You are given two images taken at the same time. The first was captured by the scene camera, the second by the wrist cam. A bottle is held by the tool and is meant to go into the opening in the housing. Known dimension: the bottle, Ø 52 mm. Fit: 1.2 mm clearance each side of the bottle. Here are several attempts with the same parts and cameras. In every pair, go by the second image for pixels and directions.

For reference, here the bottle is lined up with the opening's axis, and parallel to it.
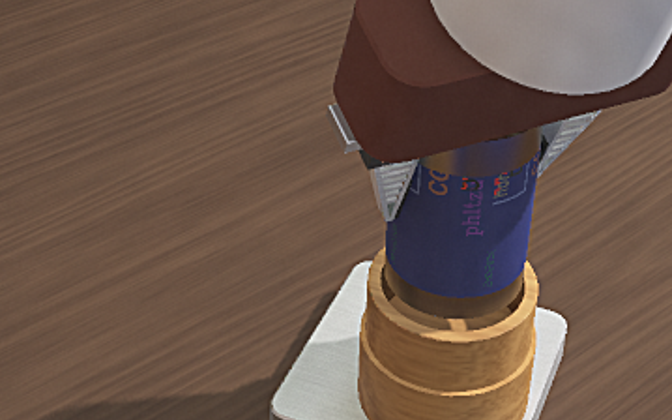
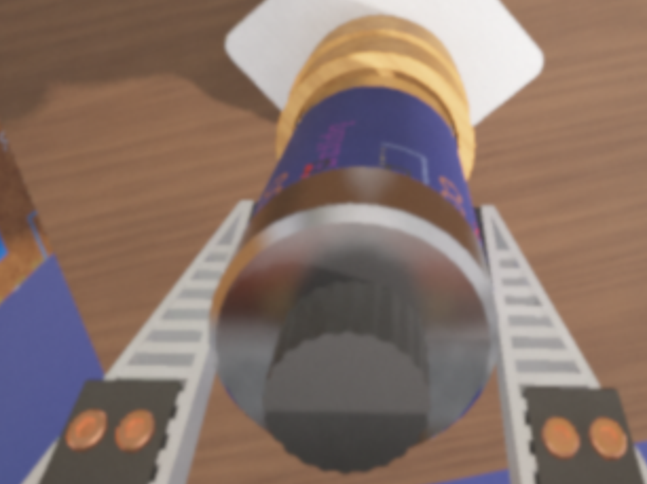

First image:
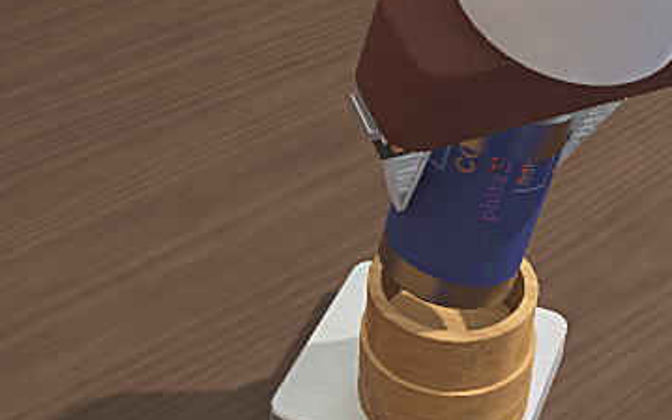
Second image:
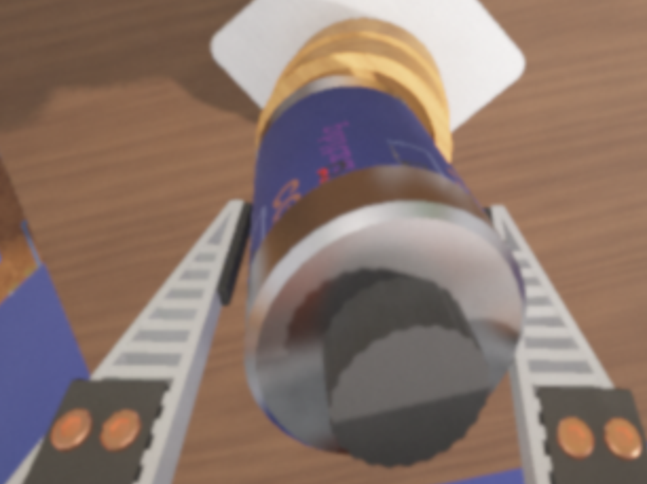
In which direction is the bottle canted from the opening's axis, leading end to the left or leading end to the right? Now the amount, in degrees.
13° left

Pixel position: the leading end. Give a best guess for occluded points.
(341, 152)

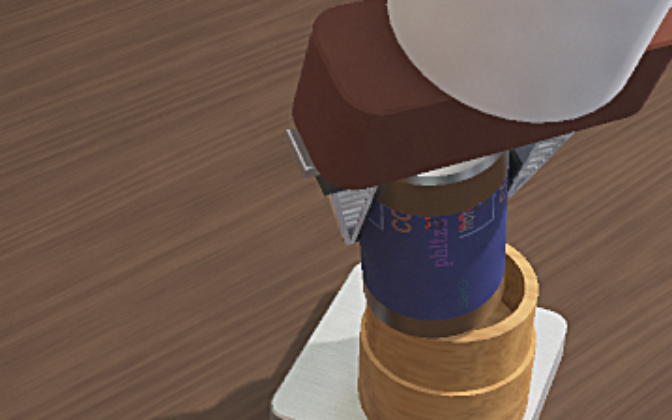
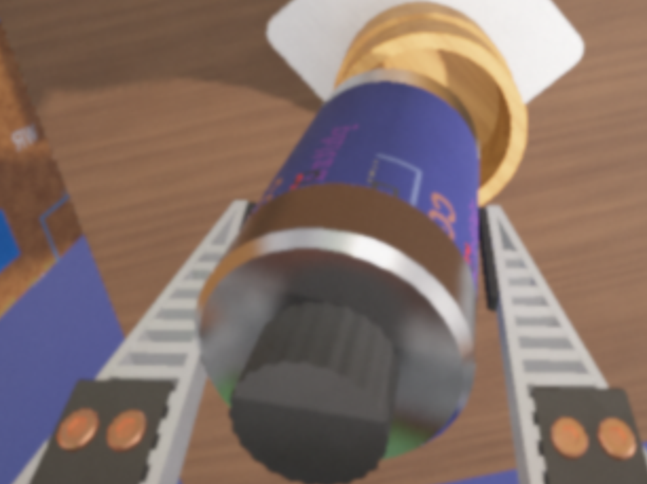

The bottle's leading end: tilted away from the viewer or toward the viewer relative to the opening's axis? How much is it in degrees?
5° toward

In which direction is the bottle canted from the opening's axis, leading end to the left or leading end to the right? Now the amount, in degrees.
8° right

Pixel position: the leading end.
(396, 142)
